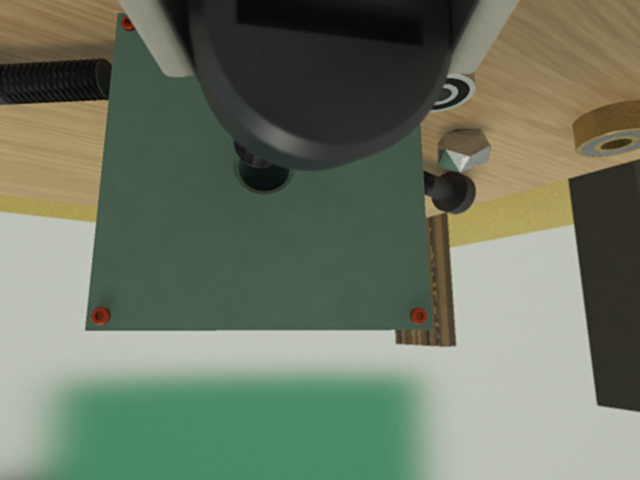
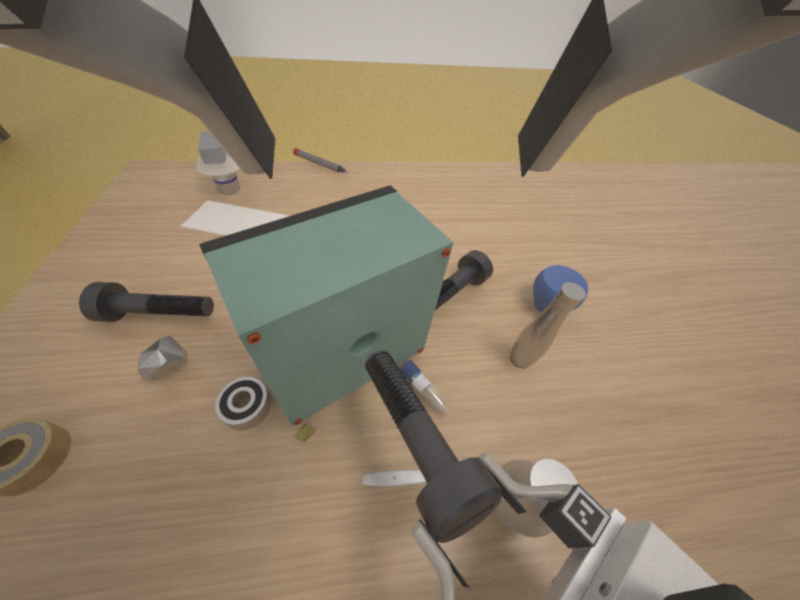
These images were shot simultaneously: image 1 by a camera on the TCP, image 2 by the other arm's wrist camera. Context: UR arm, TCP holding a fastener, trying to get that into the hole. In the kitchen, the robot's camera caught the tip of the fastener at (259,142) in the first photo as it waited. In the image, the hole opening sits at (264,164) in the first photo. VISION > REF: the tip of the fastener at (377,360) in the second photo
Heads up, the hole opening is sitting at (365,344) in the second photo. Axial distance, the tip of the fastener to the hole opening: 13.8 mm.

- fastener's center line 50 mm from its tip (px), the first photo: (277,112)
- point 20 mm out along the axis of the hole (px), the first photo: (262,144)
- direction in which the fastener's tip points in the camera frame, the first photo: [-0.22, -0.07, 0.97]
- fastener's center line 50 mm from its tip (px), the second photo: (411,418)
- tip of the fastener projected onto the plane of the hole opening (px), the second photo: (367,345)
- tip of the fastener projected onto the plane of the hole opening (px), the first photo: (260,156)
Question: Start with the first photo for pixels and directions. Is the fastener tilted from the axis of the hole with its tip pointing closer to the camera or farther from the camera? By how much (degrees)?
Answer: farther, 16°
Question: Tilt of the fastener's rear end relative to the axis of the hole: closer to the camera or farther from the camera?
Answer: closer
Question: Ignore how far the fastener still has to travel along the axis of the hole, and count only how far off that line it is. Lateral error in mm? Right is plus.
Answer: -1.3 mm
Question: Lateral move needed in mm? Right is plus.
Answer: 1.3 mm
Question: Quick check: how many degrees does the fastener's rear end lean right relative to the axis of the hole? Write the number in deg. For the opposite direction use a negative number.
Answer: +6
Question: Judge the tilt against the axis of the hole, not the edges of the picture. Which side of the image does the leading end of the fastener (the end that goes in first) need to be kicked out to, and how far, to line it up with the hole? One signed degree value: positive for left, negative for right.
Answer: -6°
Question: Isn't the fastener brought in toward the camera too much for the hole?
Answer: No
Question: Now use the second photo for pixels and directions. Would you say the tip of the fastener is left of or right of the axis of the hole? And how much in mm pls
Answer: right, 0.6 mm
